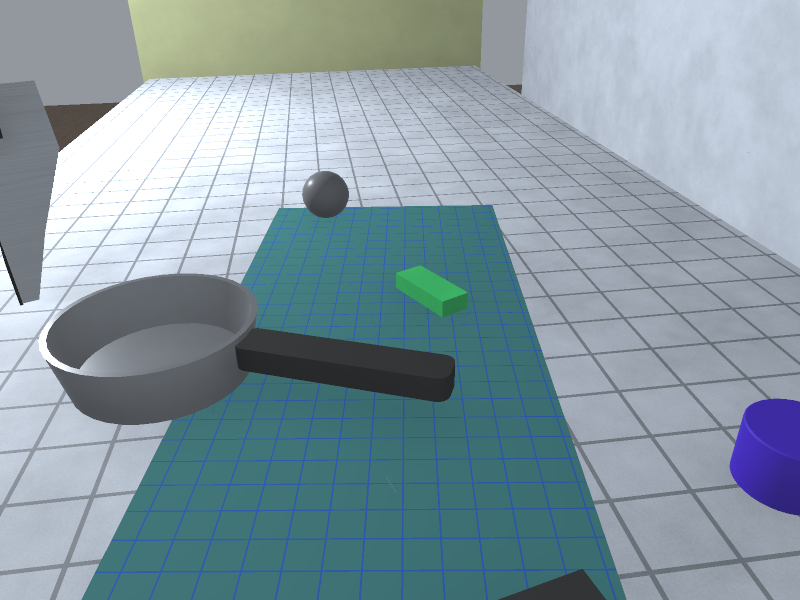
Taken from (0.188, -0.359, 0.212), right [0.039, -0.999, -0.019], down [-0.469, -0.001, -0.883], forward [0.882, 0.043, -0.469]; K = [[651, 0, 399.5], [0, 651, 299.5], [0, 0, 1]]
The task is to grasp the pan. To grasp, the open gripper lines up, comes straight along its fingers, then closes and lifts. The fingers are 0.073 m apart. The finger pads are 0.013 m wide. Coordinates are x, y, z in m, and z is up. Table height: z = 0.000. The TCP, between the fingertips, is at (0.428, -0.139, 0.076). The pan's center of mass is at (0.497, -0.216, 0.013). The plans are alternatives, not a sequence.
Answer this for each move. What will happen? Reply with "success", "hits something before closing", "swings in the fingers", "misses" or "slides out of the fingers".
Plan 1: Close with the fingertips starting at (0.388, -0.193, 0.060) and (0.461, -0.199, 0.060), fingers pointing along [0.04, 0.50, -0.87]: misses
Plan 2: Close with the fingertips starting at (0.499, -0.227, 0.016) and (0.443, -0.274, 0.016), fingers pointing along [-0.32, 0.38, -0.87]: swings in the fingers
